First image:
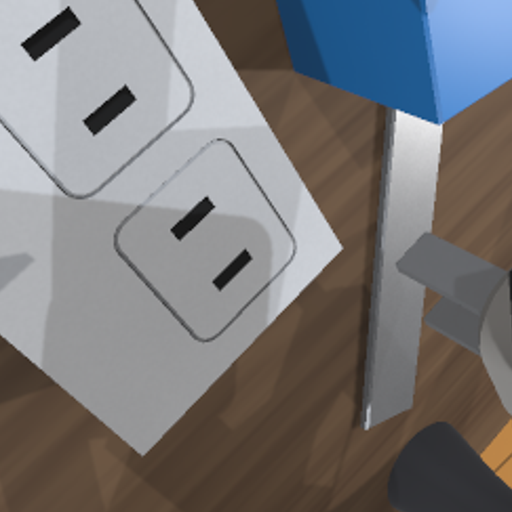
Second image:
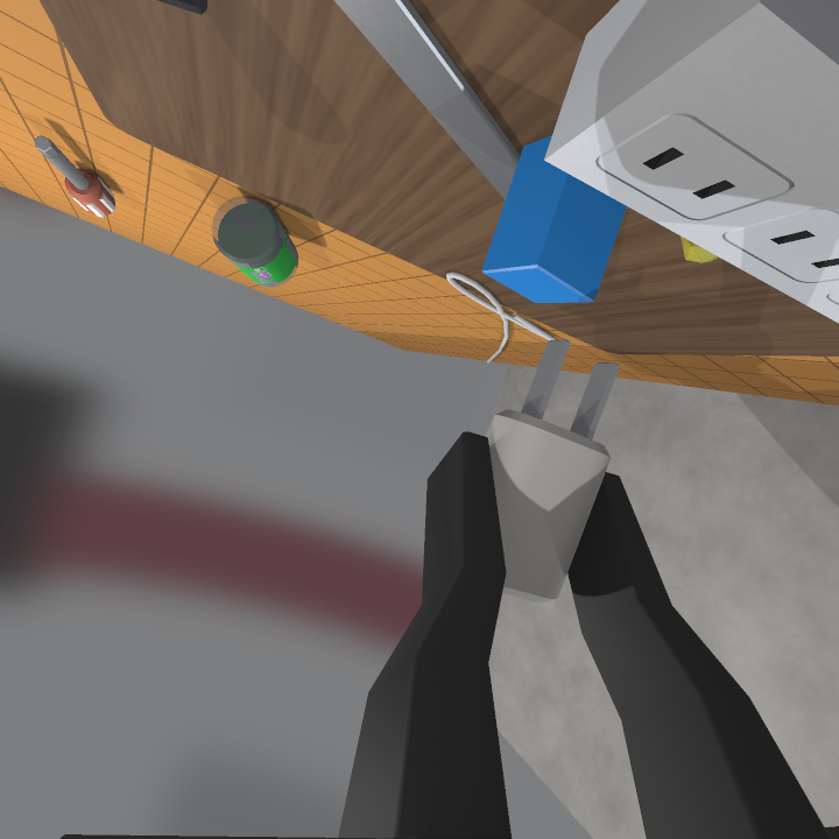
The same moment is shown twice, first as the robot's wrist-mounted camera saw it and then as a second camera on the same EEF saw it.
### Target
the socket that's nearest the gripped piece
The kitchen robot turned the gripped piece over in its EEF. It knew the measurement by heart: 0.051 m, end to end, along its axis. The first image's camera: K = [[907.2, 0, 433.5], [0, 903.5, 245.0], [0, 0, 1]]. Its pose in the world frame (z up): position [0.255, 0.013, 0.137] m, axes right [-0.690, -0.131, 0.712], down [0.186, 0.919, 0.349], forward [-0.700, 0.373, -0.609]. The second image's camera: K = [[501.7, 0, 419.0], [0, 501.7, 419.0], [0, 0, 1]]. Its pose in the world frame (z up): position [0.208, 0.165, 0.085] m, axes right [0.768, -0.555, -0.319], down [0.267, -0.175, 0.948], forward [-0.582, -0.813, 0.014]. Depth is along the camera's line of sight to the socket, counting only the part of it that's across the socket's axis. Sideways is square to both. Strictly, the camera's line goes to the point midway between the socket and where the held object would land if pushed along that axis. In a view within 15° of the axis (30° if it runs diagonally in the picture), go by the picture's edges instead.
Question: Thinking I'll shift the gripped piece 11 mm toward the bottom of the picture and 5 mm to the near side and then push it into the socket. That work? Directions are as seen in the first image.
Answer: Yes. It's already straight, so go ahead.
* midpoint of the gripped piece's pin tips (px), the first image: (424, 278)
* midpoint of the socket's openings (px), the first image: (213, 244)
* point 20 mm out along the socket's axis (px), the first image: (293, 294)
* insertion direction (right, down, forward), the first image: [-0.71, -0.35, 0.61]
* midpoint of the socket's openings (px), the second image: (688, 174)
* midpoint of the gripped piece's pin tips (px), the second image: (584, 352)
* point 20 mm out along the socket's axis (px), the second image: (653, 277)
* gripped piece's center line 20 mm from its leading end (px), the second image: (550, 442)
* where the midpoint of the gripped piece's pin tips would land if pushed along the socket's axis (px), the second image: (638, 192)
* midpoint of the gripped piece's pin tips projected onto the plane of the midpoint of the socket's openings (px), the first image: (270, 198)
